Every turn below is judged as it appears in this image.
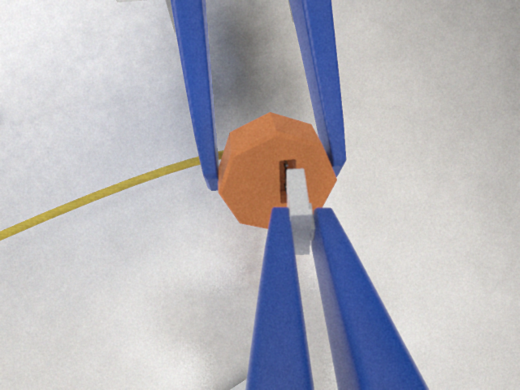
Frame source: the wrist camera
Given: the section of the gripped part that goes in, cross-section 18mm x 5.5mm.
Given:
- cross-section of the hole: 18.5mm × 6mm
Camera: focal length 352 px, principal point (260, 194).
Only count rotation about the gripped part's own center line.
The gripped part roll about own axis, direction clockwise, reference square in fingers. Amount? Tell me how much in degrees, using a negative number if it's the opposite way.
-5
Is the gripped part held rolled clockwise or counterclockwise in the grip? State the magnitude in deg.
5° counterclockwise
